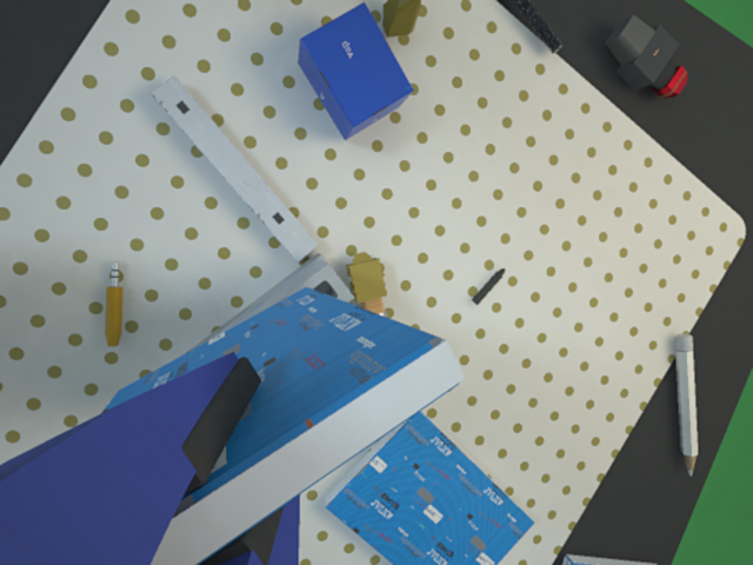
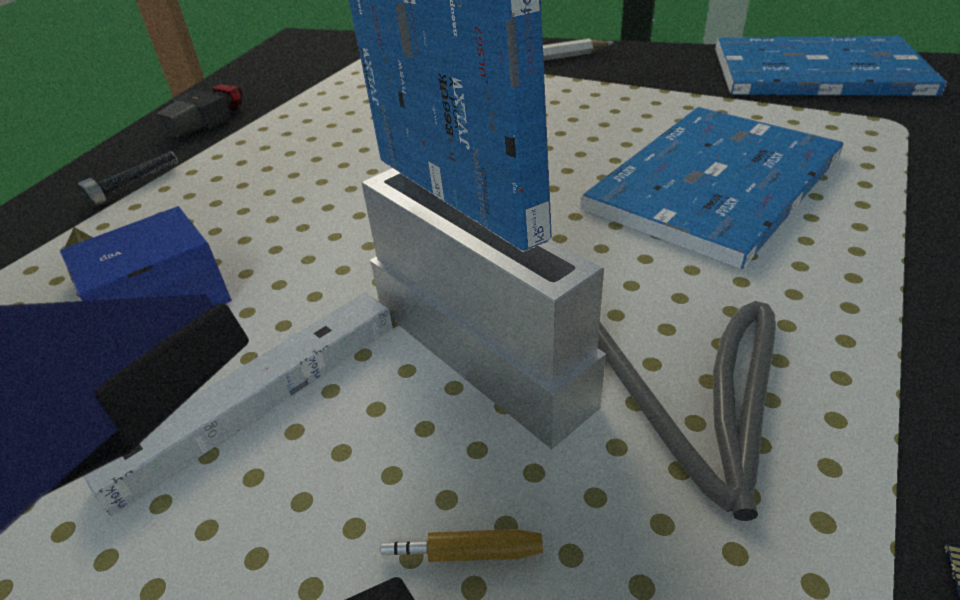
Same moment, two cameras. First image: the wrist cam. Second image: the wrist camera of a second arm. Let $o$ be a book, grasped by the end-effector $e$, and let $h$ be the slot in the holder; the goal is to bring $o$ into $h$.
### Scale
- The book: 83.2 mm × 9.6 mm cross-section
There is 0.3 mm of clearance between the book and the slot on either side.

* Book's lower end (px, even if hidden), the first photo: [223, 345]
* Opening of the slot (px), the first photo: [259, 344]
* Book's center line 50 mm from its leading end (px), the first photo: [224, 377]
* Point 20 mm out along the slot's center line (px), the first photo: [256, 355]
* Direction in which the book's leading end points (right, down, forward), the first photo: [-0.33, -0.06, 0.94]
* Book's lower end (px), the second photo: [453, 195]
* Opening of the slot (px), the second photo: [468, 219]
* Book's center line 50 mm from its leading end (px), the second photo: [427, 9]
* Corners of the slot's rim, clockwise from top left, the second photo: [381, 181], [404, 170], [578, 267], [553, 284]
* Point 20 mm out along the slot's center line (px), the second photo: [464, 164]
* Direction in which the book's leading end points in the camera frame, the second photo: [0.11, 0.83, 0.54]
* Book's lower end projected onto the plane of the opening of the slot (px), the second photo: [458, 244]
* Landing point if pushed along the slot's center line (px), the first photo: [228, 336]
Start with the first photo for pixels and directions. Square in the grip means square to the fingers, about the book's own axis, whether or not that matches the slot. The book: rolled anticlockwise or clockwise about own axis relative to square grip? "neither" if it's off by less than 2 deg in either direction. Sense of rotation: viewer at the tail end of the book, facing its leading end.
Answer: neither
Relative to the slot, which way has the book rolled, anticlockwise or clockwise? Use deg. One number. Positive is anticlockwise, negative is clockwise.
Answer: -10
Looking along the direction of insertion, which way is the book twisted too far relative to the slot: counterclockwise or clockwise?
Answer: clockwise
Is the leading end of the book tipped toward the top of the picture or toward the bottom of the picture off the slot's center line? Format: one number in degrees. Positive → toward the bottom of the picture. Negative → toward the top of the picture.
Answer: 2
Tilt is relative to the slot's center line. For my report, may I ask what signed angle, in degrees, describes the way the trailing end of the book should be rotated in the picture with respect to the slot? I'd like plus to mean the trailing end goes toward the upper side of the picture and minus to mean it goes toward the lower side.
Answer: -2°
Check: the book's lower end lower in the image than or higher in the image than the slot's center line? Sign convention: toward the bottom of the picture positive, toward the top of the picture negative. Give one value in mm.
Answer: -4
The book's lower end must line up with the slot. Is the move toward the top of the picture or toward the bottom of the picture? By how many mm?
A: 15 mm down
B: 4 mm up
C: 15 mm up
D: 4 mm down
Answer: D
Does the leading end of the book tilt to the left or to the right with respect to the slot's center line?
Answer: Left
